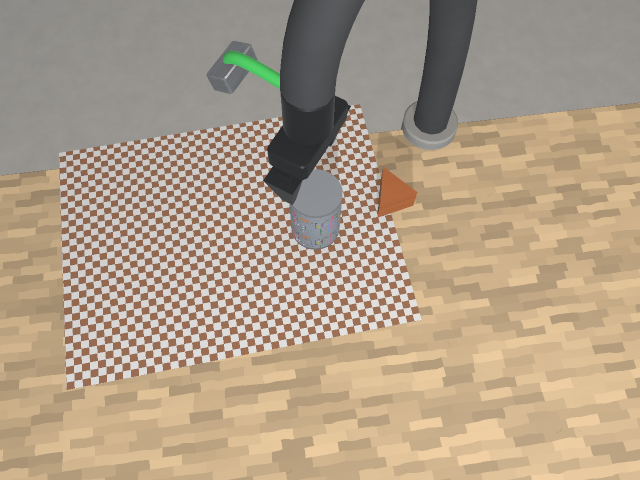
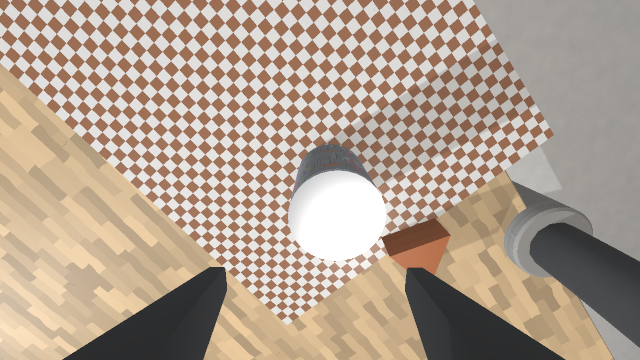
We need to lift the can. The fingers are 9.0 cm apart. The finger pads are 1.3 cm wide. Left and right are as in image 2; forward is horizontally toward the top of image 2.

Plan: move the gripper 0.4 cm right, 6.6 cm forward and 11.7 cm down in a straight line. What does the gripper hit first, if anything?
Nothing
